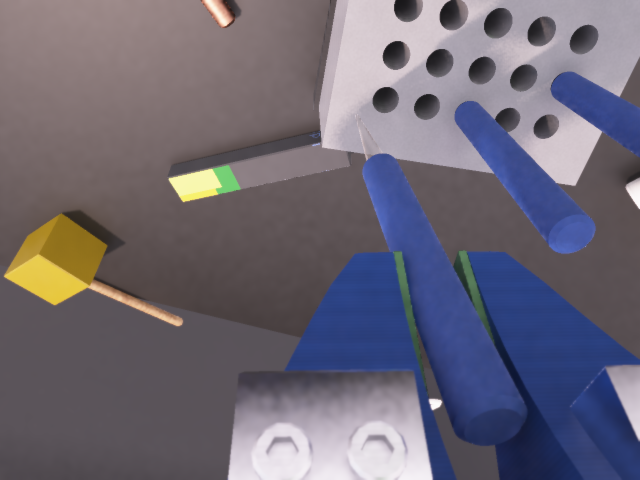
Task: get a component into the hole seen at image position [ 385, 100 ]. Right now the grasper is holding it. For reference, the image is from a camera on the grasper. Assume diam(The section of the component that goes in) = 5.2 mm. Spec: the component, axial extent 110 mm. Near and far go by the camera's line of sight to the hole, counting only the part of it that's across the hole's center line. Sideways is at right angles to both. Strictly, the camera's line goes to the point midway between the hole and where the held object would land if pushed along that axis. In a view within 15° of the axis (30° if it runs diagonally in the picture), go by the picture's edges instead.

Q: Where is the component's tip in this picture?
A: (356, 115)
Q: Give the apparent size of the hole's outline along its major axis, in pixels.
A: 27 px
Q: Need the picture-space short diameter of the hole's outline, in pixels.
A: 25 px
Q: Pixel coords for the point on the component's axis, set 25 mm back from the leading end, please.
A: (370, 146)
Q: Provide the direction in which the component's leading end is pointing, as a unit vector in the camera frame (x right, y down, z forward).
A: [-0.08, -0.54, 0.84]
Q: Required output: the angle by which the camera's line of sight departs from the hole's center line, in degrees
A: 19°
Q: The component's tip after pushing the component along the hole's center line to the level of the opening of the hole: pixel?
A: (356, 113)
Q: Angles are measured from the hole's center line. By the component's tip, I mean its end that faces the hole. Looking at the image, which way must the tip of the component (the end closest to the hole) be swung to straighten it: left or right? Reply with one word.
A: right
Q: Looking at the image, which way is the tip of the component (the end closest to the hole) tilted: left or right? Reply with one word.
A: left
